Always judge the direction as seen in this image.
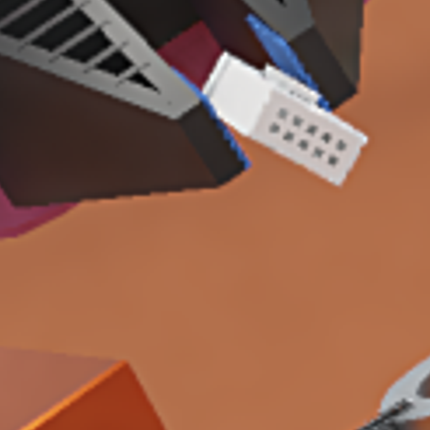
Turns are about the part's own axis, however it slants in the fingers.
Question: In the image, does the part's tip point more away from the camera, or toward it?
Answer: toward
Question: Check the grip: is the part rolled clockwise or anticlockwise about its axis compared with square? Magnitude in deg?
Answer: 27° anticlockwise
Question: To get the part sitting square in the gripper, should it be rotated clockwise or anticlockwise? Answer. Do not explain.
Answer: clockwise
